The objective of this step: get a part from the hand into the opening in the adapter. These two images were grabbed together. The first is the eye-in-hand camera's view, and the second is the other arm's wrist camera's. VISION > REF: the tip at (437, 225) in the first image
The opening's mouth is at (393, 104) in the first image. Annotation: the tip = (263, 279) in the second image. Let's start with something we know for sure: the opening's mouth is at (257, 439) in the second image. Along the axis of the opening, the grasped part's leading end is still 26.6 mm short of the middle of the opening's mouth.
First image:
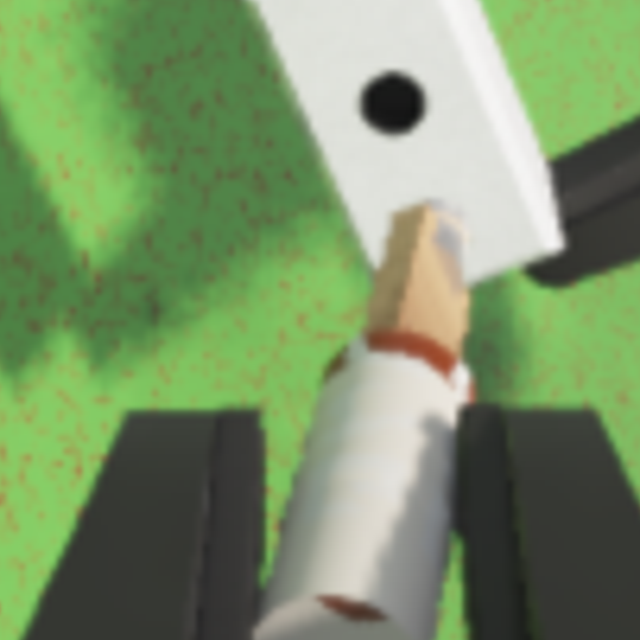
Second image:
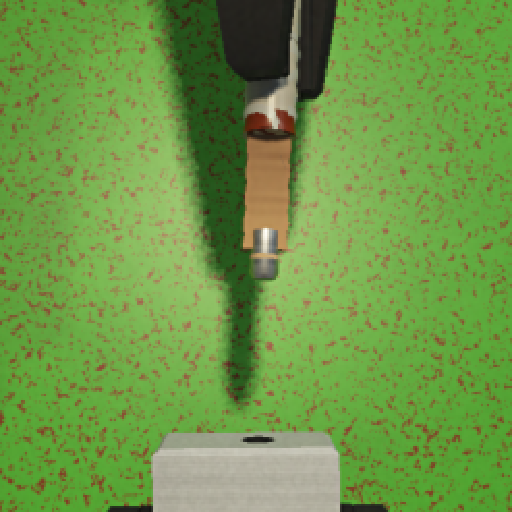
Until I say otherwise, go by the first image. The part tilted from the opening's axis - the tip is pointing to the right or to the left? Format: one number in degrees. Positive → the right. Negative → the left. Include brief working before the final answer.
Tip at (437, 225)
30 mm back along its center line: (384, 459)
If it were straight, that would be at (457, 462)
The difference has a component of 72.6 px to the left
At about 18.41 px/mm, that's 72.6 / 18.41 = 3.9 mm
Its rear end leans asin(3.9 / 30) = 7° that way, so its tip points to the right
Answer: 7

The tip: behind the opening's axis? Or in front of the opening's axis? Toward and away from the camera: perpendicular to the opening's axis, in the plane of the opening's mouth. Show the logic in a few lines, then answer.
The first image: tip at (437, 225), opening at (393, 104)
The second image: tip at (263, 279), opening at (257, 439)
Let g be the gap along the axis, d the offset away from the first image's camera, and s the offset to the right in the first image
s ≈ 2.6 mm
In the first image it looks 8.0 mm out along the axis: 0.37 g + 0.93 d - 0.02 s = 8.0
In the second image it looks 25.6 mm out along the axis: 0.98 g + 0.06 d - 0.18 s = 25.6
Solving: g = 26.7 mm, d = -2.0 mm
Answer: In front

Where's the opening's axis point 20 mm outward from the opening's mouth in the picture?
(398, 214)

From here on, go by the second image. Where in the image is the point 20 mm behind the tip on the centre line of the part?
(268, 158)

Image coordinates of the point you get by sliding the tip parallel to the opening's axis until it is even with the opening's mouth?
(265, 443)

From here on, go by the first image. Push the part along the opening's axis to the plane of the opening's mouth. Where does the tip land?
(425, 76)

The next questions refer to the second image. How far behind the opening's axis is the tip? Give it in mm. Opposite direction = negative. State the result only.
-3.1
